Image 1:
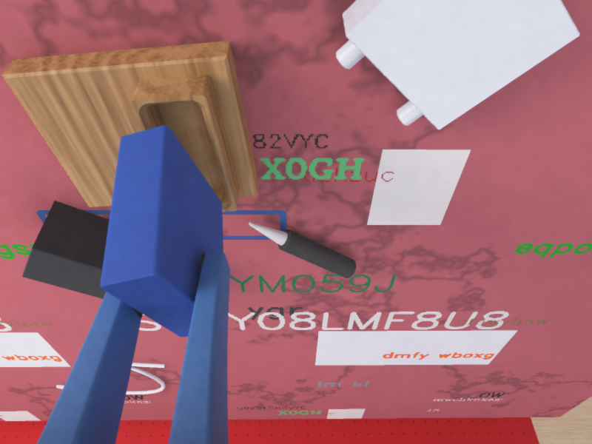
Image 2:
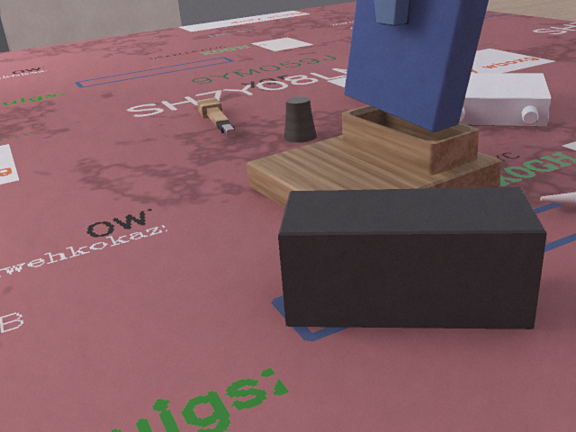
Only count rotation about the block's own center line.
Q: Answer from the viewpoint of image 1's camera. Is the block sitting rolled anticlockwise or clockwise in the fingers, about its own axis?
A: Anticlockwise

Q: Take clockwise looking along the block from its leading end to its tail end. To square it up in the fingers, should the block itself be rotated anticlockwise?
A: Yes
